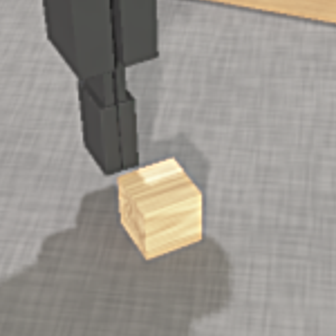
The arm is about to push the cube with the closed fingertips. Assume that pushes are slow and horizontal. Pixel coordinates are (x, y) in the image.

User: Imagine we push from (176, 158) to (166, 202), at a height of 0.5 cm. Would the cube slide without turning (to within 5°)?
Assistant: No
